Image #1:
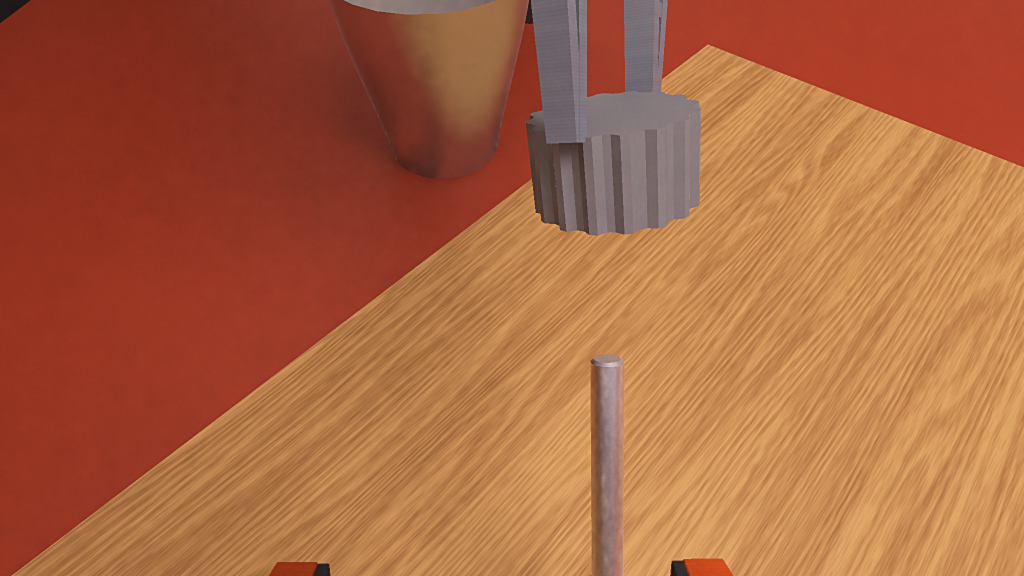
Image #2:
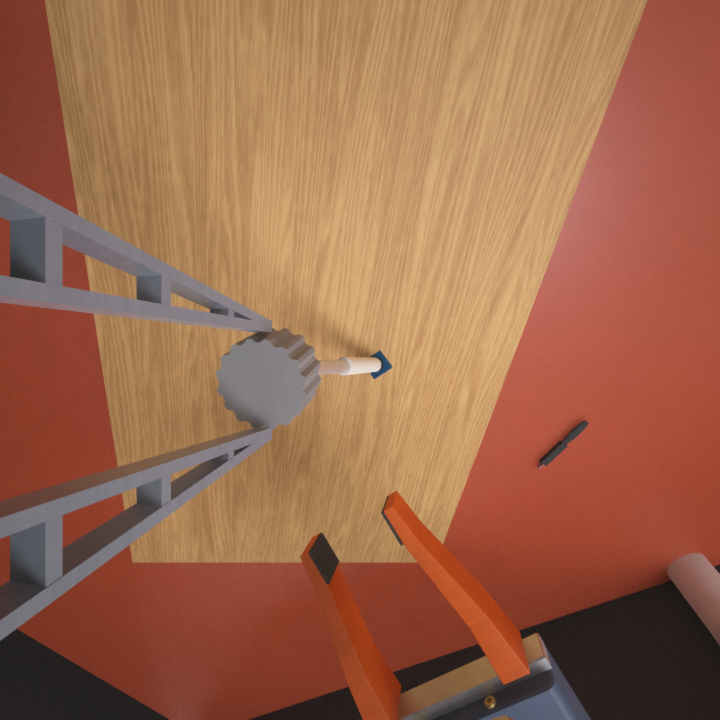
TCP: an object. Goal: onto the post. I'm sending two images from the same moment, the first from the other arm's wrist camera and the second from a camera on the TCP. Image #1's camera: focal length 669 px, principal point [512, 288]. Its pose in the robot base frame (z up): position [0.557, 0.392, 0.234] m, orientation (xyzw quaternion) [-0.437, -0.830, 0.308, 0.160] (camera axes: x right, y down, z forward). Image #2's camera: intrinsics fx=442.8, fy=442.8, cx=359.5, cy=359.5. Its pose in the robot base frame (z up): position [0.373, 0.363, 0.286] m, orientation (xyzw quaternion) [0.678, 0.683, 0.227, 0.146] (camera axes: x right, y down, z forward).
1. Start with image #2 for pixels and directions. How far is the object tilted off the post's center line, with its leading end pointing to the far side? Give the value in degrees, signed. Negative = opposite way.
+3
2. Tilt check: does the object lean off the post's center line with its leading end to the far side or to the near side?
far side
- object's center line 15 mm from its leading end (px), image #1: [612, 128]
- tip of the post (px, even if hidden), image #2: [308, 367]
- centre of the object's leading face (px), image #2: [279, 369]
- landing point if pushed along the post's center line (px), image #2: [312, 368]
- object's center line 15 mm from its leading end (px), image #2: [264, 382]
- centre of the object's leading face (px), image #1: [616, 201]
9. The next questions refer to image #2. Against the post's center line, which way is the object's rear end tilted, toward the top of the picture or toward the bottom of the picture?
down
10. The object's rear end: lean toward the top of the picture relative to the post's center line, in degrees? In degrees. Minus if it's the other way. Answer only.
-16
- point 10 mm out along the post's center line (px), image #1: [607, 312]
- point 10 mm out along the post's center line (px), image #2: [299, 368]
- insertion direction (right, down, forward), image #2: [0.26, 0.00, 0.97]
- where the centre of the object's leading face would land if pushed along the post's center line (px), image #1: [615, 359]
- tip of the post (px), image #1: [607, 358]
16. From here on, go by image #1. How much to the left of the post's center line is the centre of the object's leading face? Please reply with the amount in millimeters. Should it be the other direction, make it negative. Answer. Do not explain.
-1.7
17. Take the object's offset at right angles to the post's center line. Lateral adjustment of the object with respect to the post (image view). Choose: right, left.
Left
